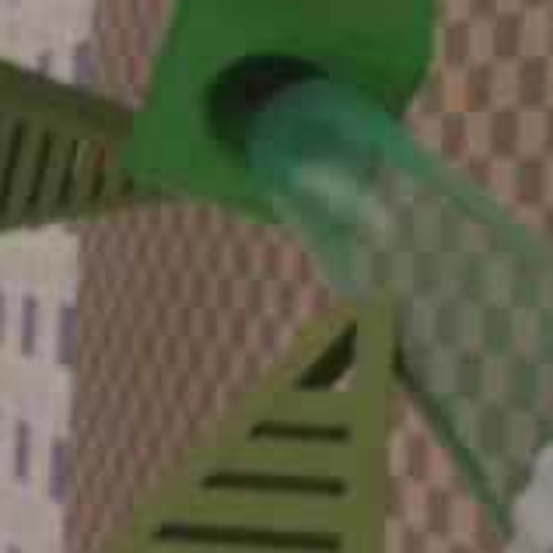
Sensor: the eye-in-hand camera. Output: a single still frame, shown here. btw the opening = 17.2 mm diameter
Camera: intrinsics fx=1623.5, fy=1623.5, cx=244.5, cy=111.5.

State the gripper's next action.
Tilt the grasped sample tube's rear end 11.6° left and 24.5° to the far side, pivoting on its leading end. Shift the grasped sample tube 5.5 mm left and 0.9 mm to the far side. Then slide it straight in.
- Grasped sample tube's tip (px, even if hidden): (316, 145)
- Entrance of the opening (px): (275, 117)
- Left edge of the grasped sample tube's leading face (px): (256, 138)
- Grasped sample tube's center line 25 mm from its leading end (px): (360, 193)
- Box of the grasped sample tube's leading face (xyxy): [255, 84, 377, 206]
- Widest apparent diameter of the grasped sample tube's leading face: 124 px
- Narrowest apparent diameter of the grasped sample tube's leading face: 119 px
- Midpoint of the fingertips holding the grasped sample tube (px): (520, 327)
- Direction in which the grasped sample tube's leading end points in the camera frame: [-0.14, -0.18, 0.97]
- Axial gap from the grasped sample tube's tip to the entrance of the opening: 5.9 mm
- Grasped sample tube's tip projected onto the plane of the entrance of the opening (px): (320, 119)
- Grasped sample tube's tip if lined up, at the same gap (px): (270, 144)
